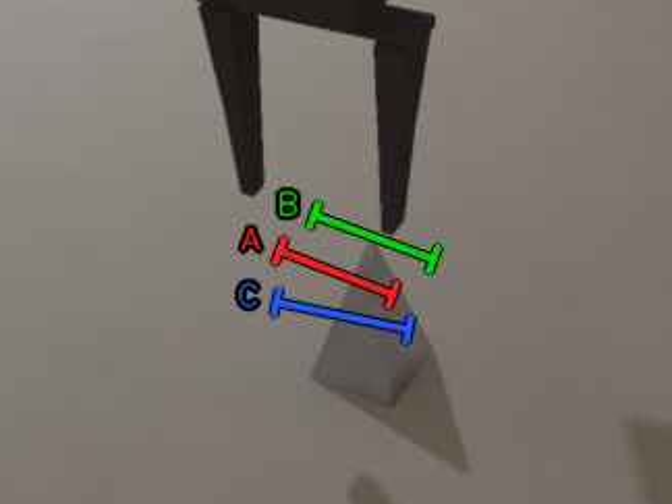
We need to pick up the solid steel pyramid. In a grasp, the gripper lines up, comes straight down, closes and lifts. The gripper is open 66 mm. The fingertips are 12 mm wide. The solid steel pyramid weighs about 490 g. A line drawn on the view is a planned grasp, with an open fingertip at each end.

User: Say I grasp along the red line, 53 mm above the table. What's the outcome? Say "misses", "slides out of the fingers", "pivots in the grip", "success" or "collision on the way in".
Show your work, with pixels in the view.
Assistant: Open fingertips: (279, 250) and (392, 294)
Way in: clear.
The fingers overlap it by 26 mm from their tips.
Width at the pads: 17 mm
Once gripped, the pads press on it about 15° from head-on.
Weight: about 490 g
Center of mass: (372, 334), 1 mm horizontally from the middle of where it's gripped
The pads can hold that.
Answer: success
